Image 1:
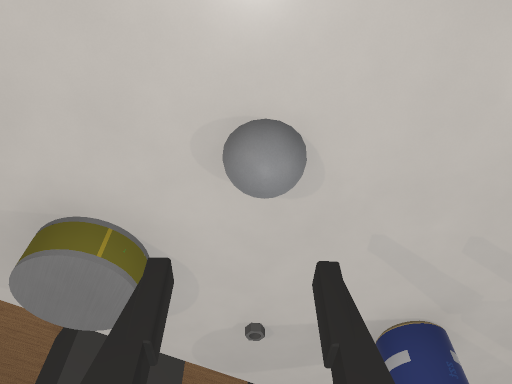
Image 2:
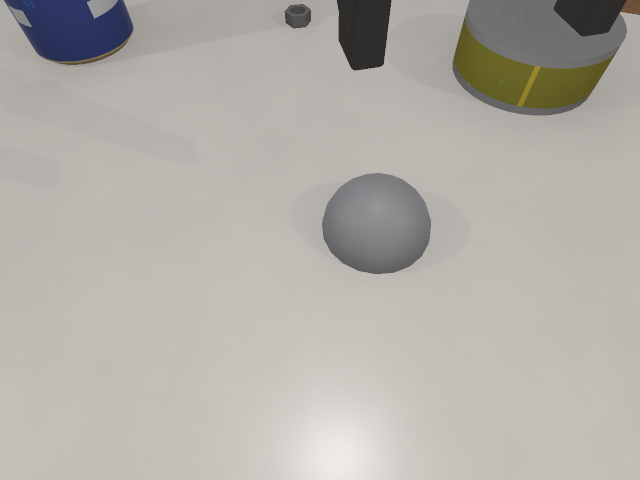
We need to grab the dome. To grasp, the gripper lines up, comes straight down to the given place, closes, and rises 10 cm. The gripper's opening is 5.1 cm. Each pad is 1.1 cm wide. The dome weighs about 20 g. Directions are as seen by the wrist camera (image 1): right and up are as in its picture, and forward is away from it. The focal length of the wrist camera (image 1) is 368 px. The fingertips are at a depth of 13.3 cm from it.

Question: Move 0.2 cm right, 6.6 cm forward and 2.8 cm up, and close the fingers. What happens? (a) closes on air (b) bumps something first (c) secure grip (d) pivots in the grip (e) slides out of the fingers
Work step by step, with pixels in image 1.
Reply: Open fingertips: [204, 191] and [298, 194]
Their height above the table: 3.2 cm
Way in: clear.
Between the pads: nothing. They close 0.7 cm short of it.
Answer: a
